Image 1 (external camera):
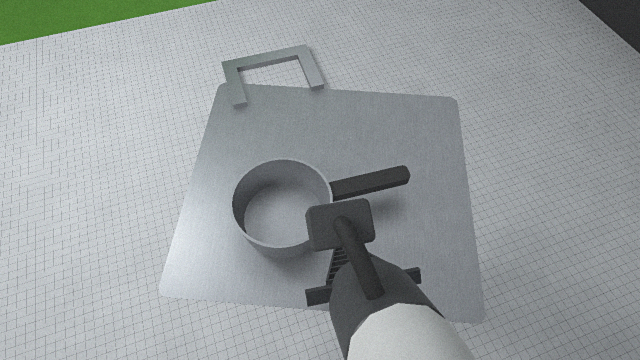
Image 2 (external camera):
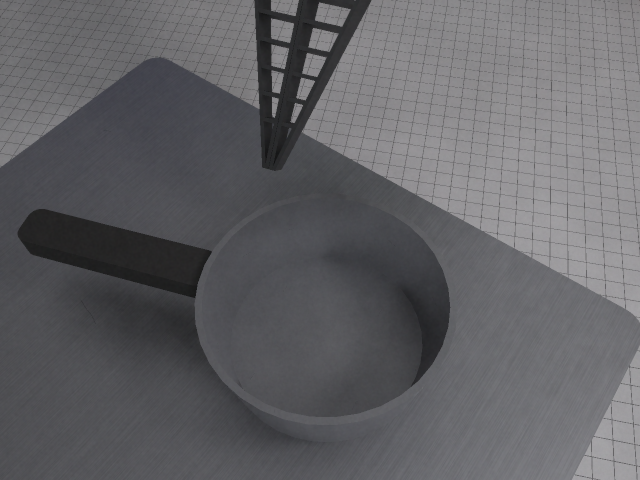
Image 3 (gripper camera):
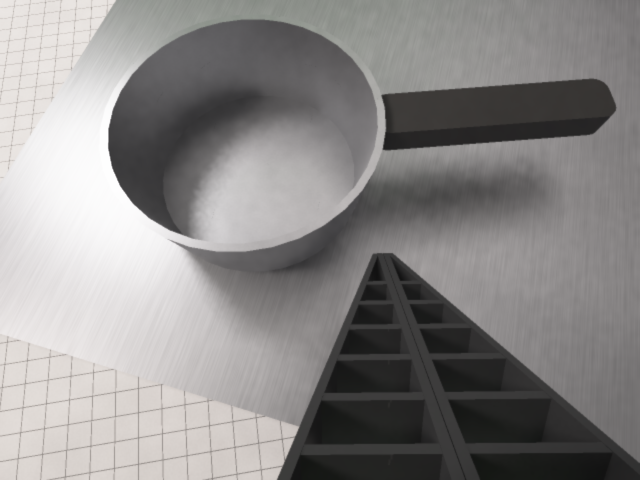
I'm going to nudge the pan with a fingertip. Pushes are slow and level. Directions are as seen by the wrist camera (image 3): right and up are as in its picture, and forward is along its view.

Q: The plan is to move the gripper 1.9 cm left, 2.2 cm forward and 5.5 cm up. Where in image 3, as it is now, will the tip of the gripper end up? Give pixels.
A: (333, 142)

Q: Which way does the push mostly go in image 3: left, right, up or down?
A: up

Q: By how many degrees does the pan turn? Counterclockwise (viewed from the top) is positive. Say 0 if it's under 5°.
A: 16
